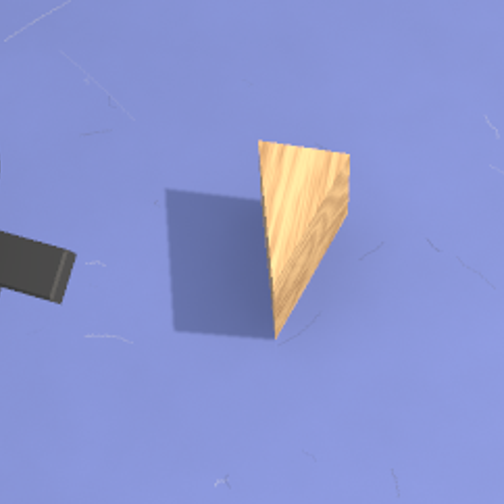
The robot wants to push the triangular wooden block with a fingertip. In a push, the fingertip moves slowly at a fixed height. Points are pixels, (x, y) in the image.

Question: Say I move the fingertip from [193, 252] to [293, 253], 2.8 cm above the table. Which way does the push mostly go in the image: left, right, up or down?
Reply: right

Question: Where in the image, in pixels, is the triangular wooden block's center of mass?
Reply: [294, 221]

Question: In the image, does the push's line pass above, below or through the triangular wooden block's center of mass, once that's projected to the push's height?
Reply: Below it

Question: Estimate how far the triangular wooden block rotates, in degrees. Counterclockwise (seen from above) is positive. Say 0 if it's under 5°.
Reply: 32
